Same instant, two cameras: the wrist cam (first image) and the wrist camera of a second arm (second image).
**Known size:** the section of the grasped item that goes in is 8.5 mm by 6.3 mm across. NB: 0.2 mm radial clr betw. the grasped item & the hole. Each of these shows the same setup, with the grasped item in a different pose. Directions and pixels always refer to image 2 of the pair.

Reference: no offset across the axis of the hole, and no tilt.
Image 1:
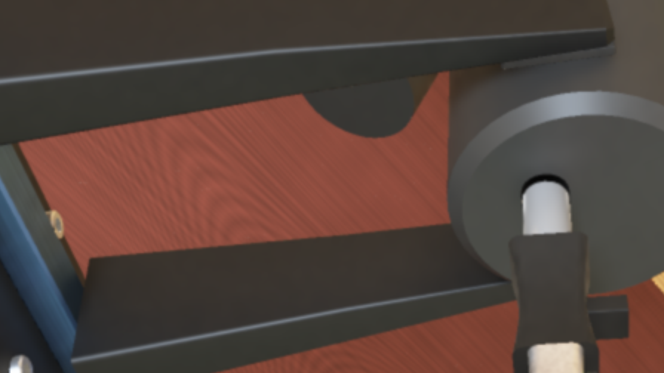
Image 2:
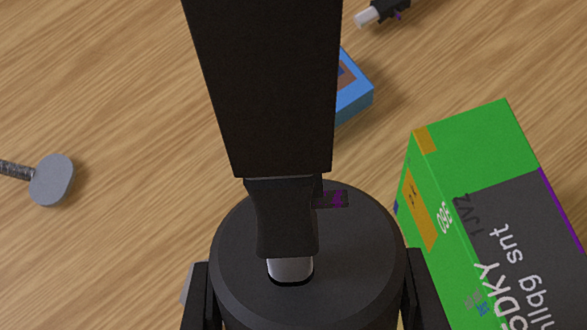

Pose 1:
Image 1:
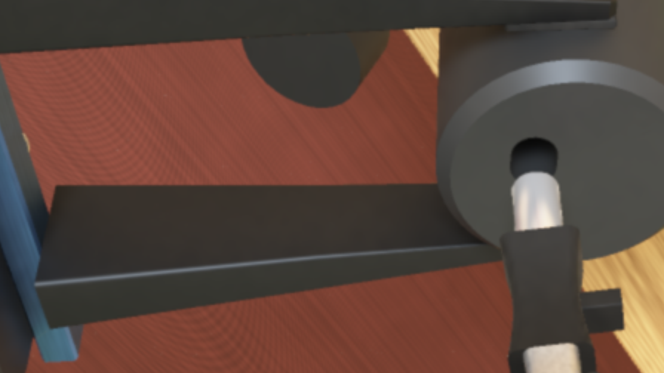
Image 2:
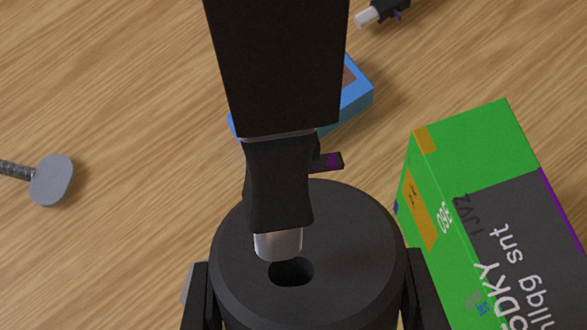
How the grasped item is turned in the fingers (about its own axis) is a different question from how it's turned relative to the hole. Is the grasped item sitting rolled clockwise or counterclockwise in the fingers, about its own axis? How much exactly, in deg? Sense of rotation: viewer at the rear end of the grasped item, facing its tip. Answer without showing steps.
3° counterclockwise

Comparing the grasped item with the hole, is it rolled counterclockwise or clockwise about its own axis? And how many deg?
10° counterclockwise

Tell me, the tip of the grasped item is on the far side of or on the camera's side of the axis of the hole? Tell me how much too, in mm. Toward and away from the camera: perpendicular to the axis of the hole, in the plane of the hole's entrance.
0.0 mm

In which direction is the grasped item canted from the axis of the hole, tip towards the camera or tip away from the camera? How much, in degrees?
2° towards

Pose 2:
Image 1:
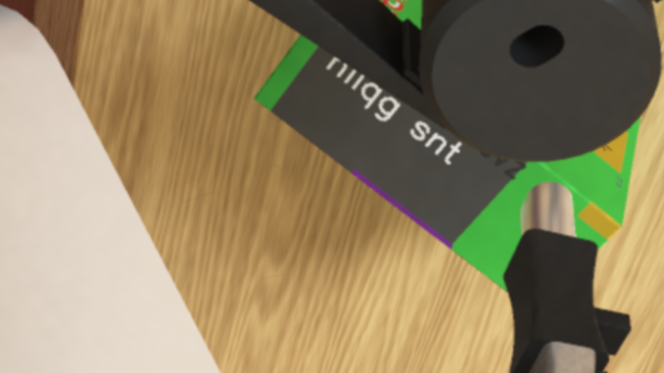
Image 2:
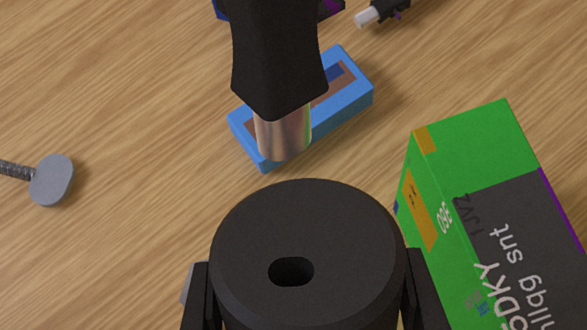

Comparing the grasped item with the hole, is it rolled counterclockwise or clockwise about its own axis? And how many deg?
35° counterclockwise

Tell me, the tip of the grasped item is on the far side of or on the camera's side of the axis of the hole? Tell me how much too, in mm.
1.4 mm to the far side

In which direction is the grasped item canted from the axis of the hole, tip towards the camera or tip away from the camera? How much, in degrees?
0°

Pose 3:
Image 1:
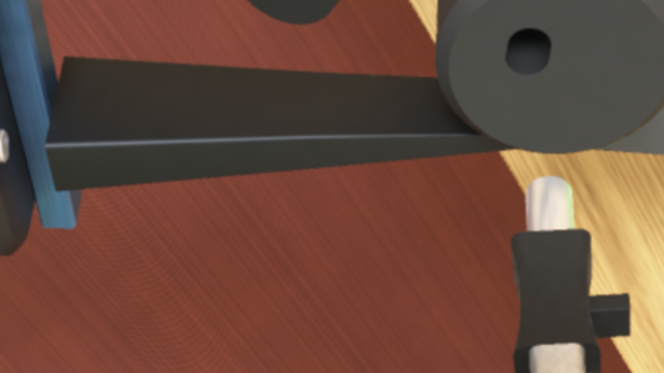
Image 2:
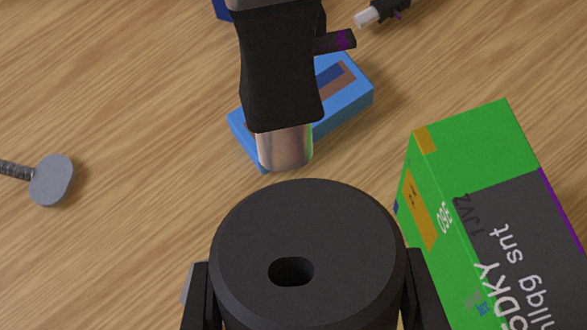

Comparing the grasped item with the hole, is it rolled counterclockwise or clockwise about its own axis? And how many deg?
11° counterclockwise

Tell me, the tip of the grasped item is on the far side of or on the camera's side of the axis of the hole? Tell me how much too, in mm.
2.0 mm to the far side

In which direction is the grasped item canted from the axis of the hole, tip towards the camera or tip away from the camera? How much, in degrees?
0°

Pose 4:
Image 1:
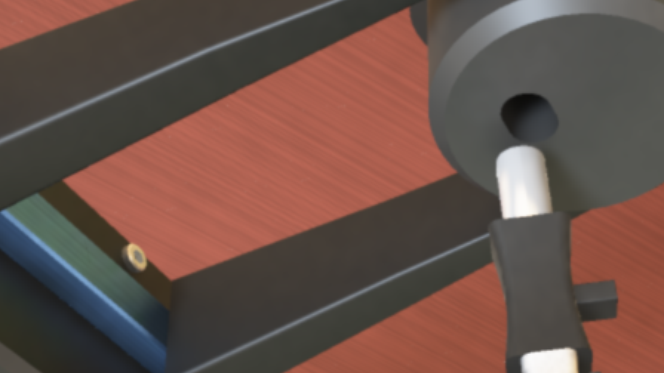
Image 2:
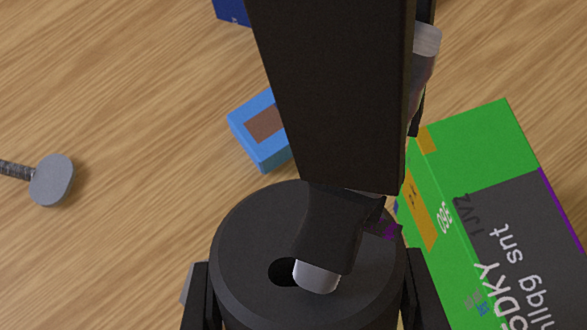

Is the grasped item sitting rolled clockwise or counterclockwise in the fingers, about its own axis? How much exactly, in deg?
1° clockwise

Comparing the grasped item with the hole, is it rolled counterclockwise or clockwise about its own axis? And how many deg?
20° clockwise

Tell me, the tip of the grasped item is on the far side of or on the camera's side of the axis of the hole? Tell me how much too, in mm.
3.6 mm to the camera's side

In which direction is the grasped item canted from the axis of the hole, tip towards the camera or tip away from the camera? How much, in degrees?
1° away
